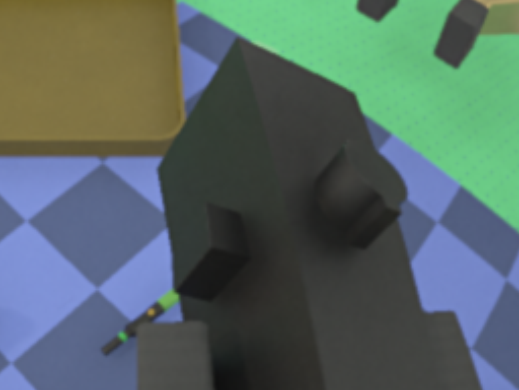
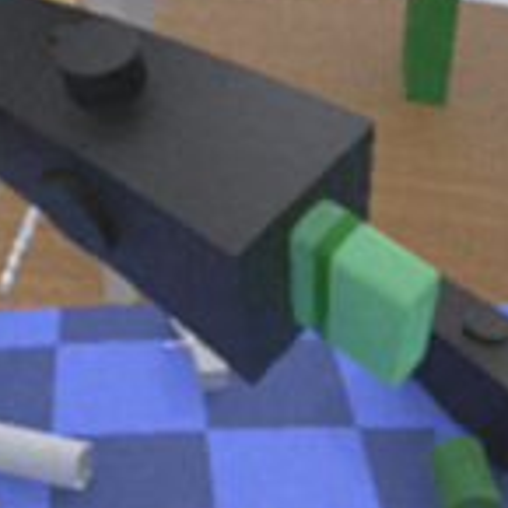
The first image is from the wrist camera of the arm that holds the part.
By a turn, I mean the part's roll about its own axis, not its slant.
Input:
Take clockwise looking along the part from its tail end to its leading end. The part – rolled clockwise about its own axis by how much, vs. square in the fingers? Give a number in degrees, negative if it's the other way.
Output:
23
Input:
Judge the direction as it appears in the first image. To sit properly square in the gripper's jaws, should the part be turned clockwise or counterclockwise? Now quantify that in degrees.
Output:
23° counterclockwise
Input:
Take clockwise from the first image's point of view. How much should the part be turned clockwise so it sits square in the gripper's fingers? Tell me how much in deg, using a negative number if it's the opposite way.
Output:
-23
